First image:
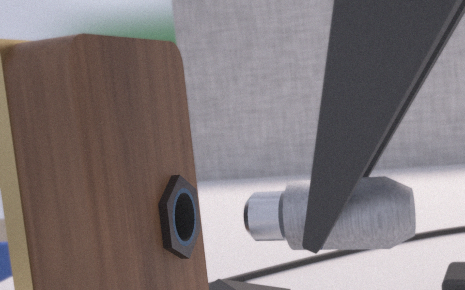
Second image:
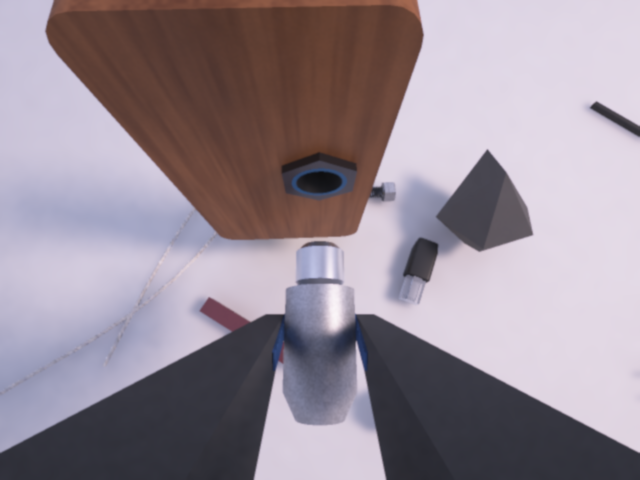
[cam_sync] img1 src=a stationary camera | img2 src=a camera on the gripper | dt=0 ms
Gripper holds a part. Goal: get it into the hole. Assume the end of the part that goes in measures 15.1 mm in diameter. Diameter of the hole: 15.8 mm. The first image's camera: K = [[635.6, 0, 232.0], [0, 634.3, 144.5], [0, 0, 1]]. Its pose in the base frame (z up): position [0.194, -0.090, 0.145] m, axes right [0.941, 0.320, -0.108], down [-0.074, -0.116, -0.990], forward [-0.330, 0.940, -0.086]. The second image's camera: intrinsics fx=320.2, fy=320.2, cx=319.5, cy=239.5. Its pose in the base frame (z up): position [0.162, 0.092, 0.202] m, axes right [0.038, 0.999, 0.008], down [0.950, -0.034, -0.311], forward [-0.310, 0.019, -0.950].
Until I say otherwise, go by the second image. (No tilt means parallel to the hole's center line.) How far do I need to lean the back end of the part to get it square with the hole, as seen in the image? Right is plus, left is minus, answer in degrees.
2°
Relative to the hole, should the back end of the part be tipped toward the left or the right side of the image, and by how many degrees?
Toward the right side, 2 degrees
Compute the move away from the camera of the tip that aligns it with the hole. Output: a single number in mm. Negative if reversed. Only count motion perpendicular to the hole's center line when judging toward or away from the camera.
-0.6
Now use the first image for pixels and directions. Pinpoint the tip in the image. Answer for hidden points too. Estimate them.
[249, 216]
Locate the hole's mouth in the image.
[184, 216]
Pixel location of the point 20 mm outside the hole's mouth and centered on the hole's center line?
[243, 214]
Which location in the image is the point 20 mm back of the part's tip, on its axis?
[312, 214]
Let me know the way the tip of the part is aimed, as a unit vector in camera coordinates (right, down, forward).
[-0.93, 0.07, 0.37]
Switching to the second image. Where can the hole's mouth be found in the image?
[319, 183]
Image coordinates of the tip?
[319, 246]
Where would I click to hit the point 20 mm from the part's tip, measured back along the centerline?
[319, 310]
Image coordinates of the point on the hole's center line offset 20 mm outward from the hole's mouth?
[321, 239]
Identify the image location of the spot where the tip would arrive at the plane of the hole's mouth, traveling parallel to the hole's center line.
[317, 183]
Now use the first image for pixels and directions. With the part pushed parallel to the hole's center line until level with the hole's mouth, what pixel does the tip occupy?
[184, 219]
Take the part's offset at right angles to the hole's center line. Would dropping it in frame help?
No
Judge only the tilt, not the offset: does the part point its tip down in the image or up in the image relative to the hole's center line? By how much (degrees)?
0 degrees
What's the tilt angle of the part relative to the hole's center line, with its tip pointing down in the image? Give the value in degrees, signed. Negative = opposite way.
0
